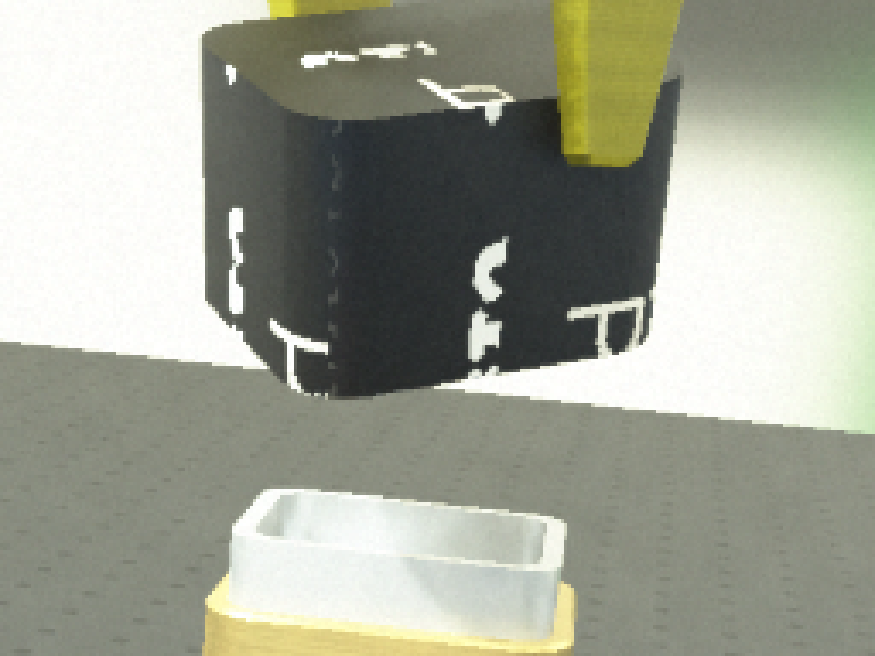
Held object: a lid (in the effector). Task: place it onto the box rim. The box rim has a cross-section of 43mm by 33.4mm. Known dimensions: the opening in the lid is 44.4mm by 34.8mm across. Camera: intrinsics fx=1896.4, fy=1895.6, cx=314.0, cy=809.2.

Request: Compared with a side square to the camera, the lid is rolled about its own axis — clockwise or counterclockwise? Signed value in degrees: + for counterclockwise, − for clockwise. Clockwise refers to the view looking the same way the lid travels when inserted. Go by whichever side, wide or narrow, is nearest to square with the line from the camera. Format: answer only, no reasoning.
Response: 26.8
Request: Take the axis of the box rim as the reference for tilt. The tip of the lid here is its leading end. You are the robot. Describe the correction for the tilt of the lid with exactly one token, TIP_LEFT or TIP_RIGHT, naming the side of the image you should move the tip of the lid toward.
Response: TIP_LEFT
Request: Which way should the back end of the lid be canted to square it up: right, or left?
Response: It should be canted right.
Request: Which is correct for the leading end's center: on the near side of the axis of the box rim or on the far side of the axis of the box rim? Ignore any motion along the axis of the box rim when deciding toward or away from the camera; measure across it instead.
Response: Near side
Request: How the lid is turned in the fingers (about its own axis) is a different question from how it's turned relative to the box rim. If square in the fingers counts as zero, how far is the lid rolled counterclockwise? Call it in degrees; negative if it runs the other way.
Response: -15.4
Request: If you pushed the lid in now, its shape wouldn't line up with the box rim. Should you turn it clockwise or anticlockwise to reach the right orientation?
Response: Turn it clockwise.
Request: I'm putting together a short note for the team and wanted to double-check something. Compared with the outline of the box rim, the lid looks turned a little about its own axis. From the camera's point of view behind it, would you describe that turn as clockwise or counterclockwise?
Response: Counterclockwise
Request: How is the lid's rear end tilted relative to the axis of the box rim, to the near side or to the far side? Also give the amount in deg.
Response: Near side, 16.0°
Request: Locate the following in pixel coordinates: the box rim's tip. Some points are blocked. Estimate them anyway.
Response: (404, 526)
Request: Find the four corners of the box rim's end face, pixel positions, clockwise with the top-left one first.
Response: (269, 485), (566, 517), (560, 573), (225, 536)
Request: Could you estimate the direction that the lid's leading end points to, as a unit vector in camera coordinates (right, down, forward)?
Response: [-0.01, 0.79, 0.61]
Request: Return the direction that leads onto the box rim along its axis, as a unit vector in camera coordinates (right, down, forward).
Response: [-0.08, 0.93, 0.37]
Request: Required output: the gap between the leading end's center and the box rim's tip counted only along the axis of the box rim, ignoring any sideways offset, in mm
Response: 29 mm
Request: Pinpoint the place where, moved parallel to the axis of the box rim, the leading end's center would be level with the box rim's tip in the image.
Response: (402, 537)
